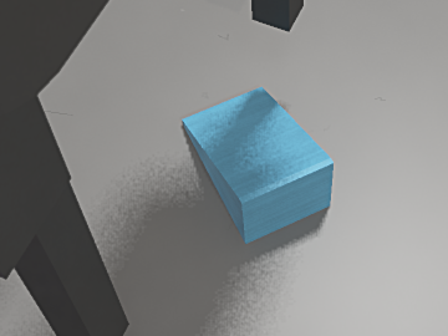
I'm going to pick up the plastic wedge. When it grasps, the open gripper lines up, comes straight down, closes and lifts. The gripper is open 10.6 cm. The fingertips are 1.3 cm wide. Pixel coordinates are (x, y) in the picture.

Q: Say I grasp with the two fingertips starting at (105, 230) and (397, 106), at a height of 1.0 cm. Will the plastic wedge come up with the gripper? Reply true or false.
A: true
